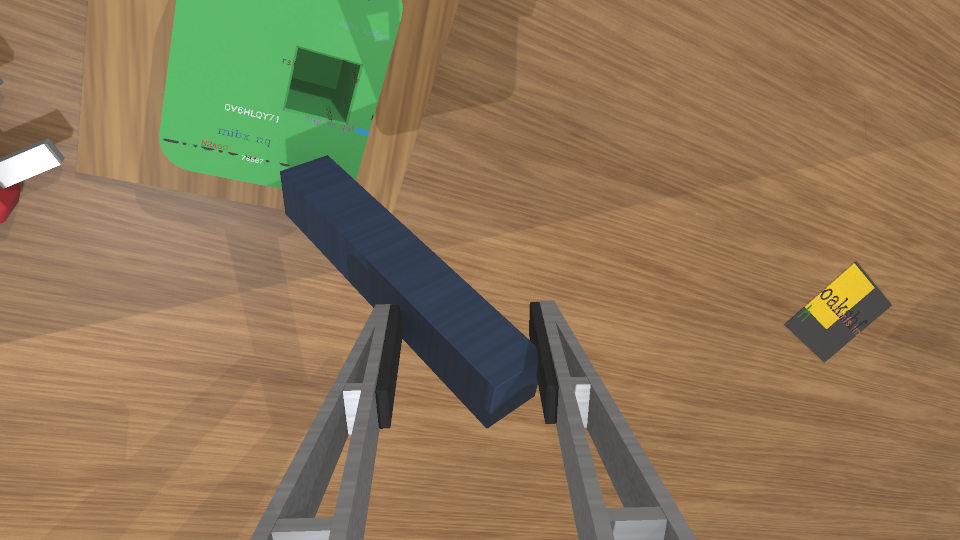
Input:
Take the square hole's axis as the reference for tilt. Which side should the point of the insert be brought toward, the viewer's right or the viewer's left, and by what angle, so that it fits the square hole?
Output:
The viewer's right, 25°
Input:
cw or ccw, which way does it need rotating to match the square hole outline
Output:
cw
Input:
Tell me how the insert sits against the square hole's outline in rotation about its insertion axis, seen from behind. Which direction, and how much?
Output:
Counterclockwise, 20 degrees
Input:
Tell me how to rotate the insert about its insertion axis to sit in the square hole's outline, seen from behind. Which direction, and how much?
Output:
Clockwise, 20 degrees
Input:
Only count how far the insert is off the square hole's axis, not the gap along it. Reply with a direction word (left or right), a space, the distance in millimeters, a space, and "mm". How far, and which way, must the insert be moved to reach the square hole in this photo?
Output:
right 7.7 mm
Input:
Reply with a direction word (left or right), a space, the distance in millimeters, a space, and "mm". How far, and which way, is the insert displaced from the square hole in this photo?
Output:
left 7.7 mm
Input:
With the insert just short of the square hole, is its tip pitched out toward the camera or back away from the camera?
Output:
Out toward the camera
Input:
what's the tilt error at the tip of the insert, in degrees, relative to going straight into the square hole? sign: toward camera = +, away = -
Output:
+13°
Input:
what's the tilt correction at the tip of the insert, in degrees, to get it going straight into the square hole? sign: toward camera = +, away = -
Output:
-13°
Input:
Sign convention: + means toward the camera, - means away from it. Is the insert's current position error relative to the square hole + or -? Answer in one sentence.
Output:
The error is -.
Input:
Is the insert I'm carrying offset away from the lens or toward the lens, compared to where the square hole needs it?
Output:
It's offset away from the lens.
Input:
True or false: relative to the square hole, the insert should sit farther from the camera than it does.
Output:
False
